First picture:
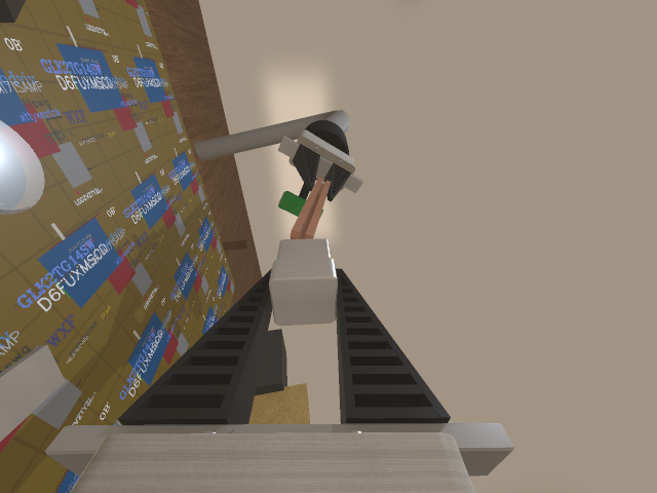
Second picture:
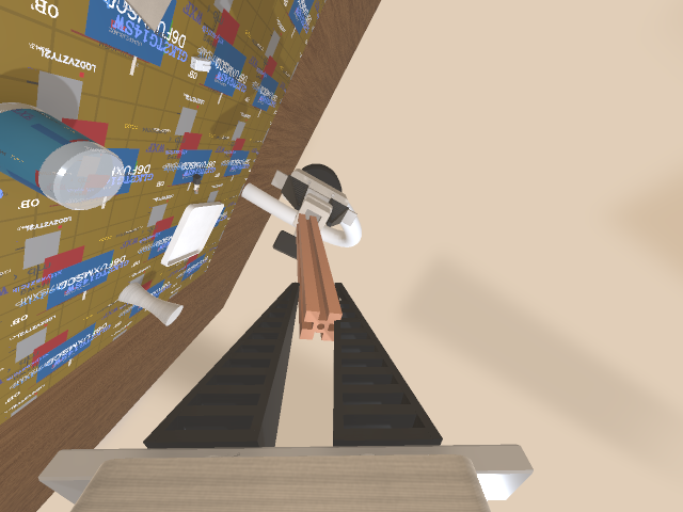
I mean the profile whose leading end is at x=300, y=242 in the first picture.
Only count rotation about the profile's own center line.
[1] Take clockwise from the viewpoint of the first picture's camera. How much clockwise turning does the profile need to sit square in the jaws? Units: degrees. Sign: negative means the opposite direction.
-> +13
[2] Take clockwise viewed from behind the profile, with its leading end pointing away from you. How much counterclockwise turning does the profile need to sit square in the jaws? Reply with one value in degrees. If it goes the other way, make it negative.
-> +13
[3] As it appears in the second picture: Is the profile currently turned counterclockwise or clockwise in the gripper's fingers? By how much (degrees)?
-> Clockwise, 13°
